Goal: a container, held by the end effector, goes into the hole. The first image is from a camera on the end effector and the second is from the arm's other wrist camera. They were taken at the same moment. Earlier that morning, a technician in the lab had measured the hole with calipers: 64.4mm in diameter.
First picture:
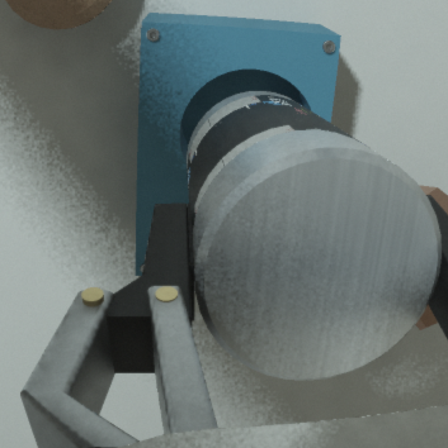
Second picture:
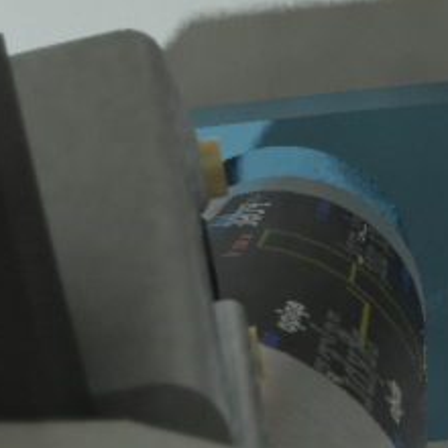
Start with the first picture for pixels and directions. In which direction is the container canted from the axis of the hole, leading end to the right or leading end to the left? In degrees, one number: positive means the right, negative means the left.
-4
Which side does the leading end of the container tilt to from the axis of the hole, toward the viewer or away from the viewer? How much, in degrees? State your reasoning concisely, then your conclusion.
Leading end at x=256, y=160
50 mm back along its center line: x=276, y=193
If it were straight, that would be at x=271, y=211
The difference has a component of 14.9 px toward the viewer
At about 2.65 px/mm, that's 14.9 / 2.65 = 5.6 mm
Its tail end leans asin(5.6 / 50) = 6° that way, so its leading end points away from the viewer
So: 6° away
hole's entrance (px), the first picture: x=248, y=136
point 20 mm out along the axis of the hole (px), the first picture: x=252, y=150
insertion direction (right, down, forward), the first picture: [0.01, -0.35, 0.93]
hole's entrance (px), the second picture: x=284, y=273
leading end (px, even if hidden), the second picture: x=288, y=306
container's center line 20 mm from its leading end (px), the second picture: x=275, y=339
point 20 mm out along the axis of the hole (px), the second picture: x=284, y=299
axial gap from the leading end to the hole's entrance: 28.8 mm
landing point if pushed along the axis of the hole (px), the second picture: x=288, y=268
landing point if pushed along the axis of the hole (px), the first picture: x=250, y=138
